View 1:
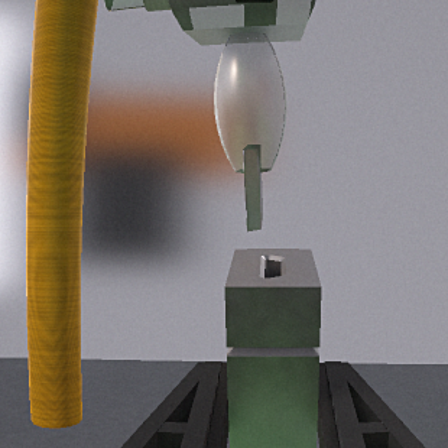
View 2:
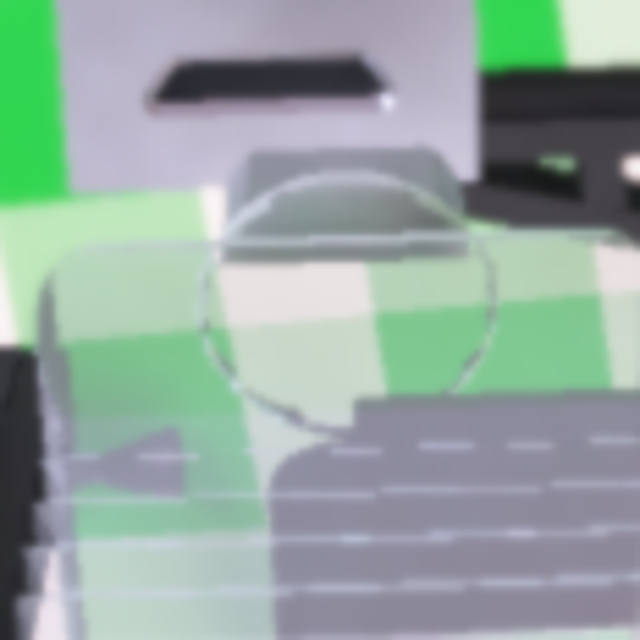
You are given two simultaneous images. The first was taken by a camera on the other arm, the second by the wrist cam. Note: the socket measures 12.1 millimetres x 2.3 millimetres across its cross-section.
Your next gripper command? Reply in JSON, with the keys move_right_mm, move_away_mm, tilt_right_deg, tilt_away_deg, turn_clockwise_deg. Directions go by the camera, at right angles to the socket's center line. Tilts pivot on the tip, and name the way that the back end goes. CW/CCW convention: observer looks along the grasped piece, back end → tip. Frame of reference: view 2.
{"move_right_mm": -3.7, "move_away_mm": -2.0, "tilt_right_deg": 0, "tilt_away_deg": -2, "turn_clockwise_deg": 0}
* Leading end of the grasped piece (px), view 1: (255, 223)
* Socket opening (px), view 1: (273, 265)
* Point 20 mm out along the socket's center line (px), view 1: (273, 117)
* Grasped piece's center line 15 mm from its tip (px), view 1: (250, 106)
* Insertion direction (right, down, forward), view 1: [0.00, 0.93, 0.36]
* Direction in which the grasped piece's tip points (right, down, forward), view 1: [0.04, 0.93, 0.37]
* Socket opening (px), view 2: (268, 83)
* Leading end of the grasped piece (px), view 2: (341, 164)
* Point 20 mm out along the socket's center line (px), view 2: (260, 224)
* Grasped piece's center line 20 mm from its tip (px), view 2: (349, 344)
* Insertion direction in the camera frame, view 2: [-0.03, -0.41, 0.91]
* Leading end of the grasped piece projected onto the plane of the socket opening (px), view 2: (340, 121)
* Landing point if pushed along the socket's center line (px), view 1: (256, 272)
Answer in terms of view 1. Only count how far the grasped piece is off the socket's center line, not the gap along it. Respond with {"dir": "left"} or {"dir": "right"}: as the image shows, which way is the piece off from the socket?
{"dir": "left"}
